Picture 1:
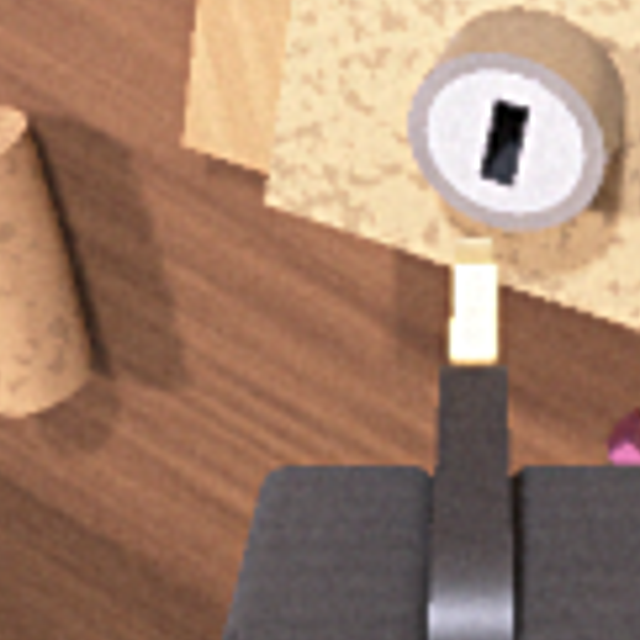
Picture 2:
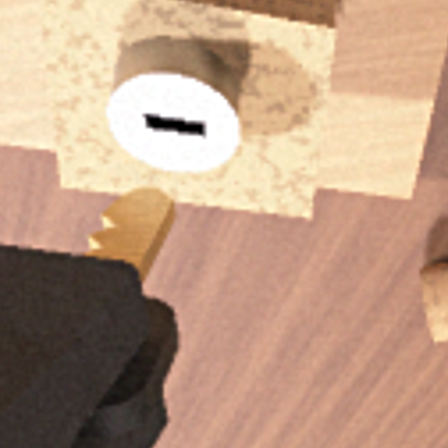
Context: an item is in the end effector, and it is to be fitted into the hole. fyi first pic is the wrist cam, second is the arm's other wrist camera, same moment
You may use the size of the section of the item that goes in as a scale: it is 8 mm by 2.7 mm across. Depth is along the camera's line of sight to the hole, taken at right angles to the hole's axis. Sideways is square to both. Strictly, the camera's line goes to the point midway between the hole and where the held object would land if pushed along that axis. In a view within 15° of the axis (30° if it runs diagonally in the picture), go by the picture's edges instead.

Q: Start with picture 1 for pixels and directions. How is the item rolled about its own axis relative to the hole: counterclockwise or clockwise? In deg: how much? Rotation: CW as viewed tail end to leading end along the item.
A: counterclockwise, 10 degrees
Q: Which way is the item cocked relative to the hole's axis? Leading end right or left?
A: left
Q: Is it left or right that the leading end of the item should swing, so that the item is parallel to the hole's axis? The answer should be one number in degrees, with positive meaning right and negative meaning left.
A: 13
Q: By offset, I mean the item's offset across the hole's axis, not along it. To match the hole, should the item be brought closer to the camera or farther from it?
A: Farther
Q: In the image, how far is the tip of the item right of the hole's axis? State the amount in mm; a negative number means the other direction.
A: 1.9
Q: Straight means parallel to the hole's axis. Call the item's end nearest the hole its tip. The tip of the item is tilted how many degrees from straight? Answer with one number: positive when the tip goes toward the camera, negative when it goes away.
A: -14°
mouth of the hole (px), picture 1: [504, 143]
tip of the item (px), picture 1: [474, 251]
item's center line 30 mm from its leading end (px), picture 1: [472, 522]
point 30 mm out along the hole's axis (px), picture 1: [379, 377]
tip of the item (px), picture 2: [149, 195]
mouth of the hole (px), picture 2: [175, 125]
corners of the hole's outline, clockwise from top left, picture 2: [142, 111], [206, 121], [205, 138], [143, 129]
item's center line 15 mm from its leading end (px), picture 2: [119, 250]
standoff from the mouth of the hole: 17.3 mm
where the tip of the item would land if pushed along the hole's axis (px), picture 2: [157, 109]
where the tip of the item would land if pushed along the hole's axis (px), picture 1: [536, 129]
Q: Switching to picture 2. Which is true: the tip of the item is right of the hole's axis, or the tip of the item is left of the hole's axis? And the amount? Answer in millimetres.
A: left, 2.6 mm
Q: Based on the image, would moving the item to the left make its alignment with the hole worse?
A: Yes
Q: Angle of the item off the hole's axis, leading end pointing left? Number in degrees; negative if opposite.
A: -11
